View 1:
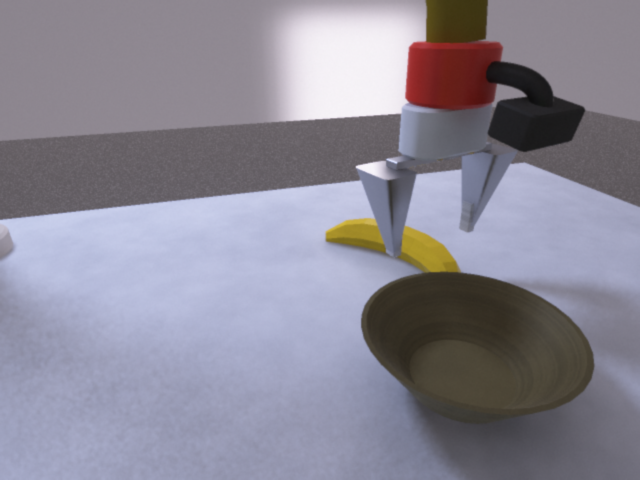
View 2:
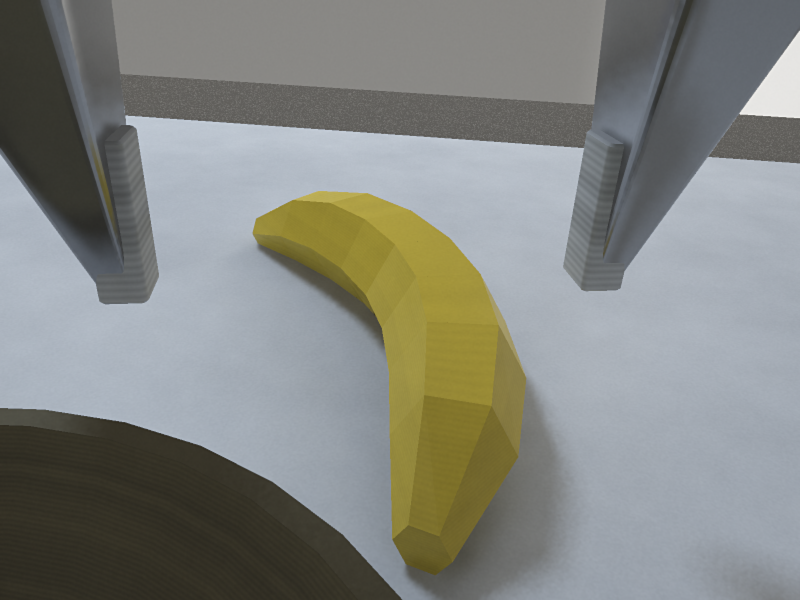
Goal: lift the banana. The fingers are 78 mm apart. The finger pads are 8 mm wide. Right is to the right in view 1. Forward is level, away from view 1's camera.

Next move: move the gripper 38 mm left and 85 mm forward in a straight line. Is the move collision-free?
Yes
